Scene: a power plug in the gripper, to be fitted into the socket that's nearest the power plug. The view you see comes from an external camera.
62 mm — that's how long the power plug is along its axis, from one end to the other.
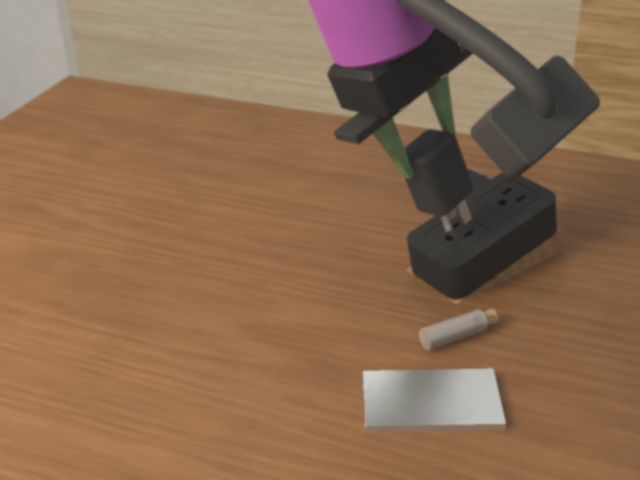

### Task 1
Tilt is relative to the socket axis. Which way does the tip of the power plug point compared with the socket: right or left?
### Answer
Right

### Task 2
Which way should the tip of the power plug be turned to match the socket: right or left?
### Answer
Left

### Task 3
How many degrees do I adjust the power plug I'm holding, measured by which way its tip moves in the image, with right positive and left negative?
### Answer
-11.8°

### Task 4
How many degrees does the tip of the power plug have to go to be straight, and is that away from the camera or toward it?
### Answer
5.7°, away from the camera

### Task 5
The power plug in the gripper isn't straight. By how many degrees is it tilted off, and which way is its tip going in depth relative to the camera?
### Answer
5.7°, tip toward the camera

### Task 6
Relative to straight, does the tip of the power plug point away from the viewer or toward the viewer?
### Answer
toward

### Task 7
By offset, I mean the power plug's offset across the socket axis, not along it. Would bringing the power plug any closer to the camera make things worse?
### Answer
Yes

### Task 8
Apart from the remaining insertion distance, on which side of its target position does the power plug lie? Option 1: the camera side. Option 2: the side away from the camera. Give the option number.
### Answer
1

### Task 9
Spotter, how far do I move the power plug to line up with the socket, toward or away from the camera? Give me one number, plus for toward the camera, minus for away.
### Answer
-6.0 mm
